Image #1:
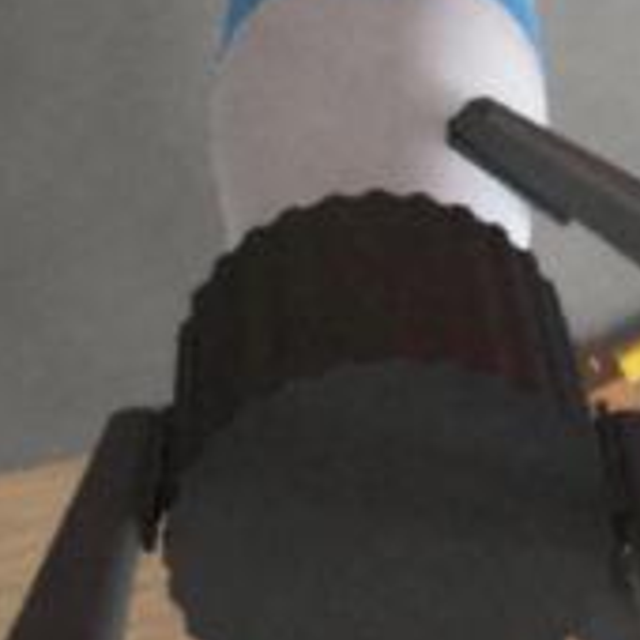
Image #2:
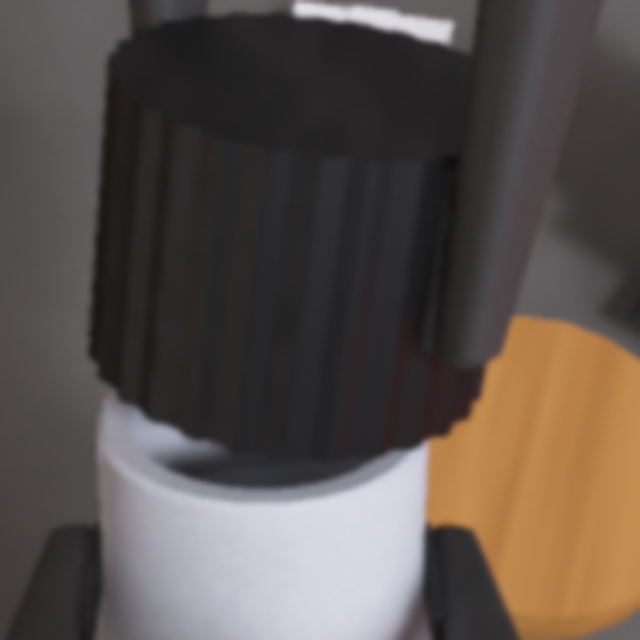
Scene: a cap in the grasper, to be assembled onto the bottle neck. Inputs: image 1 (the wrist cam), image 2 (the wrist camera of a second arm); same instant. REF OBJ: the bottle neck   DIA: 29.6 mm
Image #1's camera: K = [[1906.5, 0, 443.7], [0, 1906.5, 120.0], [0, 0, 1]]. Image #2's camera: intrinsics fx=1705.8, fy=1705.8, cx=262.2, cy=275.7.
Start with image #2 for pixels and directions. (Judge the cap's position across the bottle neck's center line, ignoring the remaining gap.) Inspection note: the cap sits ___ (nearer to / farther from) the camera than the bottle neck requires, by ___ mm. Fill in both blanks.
Farther from, 1.8 mm

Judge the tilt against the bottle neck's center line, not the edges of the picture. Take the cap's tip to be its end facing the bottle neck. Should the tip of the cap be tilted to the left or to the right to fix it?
The tip should be tilted to the right.

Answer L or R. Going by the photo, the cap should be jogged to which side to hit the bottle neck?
L

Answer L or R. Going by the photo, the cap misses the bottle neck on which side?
R
